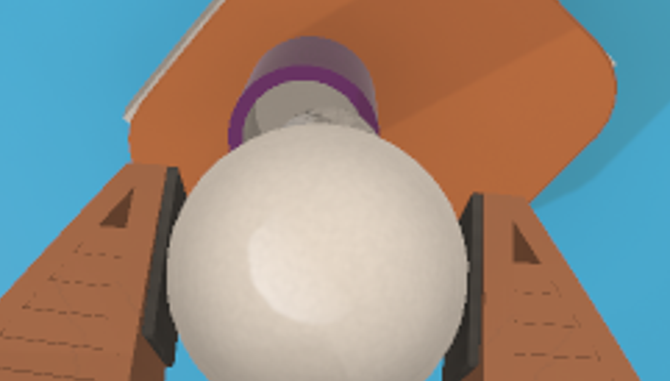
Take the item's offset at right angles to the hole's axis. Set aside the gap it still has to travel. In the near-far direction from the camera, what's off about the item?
It's too far from the camera.
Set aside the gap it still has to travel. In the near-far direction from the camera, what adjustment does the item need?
Move it nearer the camera.
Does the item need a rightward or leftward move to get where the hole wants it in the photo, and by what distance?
Leftward, 3.8 mm
